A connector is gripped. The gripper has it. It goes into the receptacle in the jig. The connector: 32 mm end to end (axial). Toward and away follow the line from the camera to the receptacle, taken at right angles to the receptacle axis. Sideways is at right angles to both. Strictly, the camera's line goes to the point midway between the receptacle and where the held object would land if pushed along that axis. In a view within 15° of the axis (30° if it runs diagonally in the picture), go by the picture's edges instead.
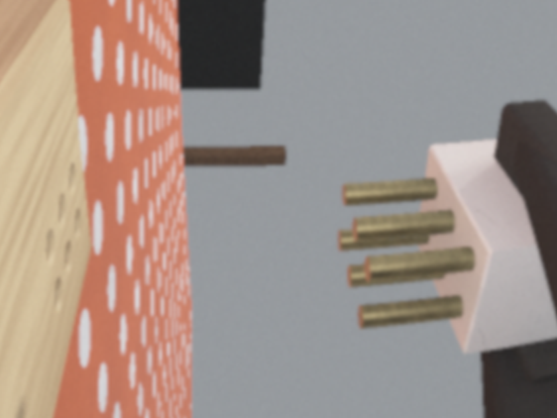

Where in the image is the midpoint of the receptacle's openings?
(65, 234)
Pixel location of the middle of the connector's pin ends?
(352, 253)
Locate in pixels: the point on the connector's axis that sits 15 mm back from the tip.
(461, 243)
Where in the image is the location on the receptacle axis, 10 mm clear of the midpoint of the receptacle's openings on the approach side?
(139, 237)
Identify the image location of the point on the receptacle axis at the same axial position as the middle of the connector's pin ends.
(346, 233)
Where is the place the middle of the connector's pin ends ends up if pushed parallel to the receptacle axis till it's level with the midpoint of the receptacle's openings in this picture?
(59, 254)
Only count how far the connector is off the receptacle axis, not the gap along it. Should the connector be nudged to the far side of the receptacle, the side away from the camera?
Yes
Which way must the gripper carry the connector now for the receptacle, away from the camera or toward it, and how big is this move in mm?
Away from the camera, 3.6 mm.
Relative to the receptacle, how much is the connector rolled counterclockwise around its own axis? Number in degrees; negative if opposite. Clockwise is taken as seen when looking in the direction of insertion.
0
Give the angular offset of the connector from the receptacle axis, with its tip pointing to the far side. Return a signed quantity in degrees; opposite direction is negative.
0
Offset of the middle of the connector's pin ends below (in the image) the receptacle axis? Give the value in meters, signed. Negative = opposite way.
+0.0028
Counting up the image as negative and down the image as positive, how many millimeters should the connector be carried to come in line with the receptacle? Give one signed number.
-2.8 mm
